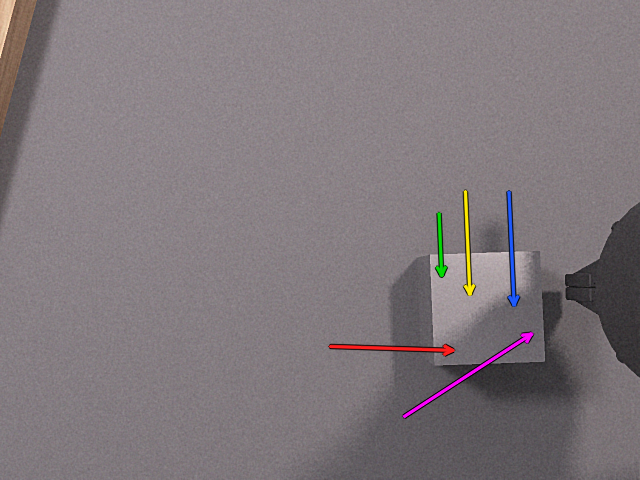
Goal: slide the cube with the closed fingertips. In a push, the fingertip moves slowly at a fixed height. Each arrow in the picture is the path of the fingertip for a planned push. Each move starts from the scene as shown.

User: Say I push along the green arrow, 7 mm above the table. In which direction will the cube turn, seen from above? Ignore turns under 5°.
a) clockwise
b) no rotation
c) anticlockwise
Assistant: c

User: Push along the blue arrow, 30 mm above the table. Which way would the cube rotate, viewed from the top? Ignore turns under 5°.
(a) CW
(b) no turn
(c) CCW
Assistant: a

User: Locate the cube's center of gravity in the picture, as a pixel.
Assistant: (476, 306)
